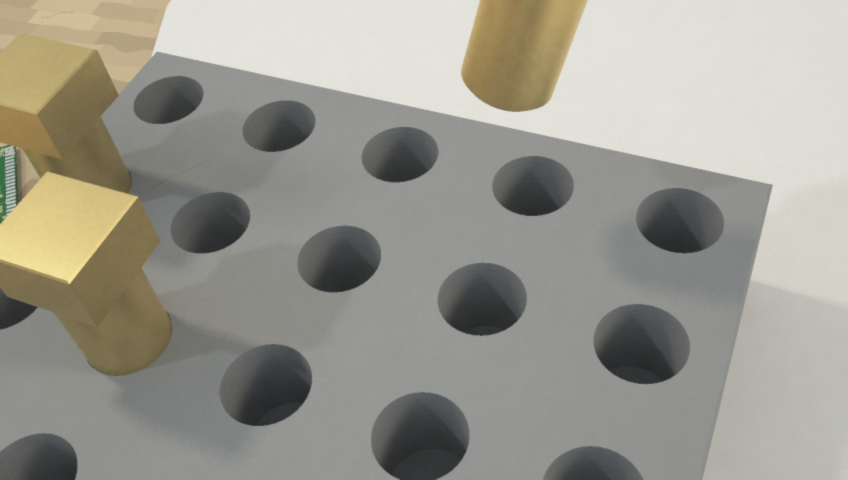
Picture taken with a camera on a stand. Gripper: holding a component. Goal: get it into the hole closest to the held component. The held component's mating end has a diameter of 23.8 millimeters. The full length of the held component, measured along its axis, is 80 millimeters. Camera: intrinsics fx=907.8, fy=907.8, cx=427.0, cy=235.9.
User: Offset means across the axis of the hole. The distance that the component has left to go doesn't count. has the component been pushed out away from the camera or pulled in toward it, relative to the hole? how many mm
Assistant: pulled in toward the camera, 9.5 mm
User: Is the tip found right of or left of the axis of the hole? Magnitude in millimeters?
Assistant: 7.0 mm left
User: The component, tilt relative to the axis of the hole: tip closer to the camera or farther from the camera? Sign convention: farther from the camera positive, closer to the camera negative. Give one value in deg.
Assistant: -4.9
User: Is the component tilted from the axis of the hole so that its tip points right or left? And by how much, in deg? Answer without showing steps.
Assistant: 16.3 degrees left
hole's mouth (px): [532, 185]
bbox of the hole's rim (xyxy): [492, 156, 573, 215]
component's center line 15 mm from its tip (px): [521, 36]
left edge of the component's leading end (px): [466, 78]
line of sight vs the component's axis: 54.9 degrees
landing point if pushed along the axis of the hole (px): [509, 209]
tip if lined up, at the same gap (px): [532, 60]
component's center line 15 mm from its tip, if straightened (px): [503, 38]
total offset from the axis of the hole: 11.8 mm
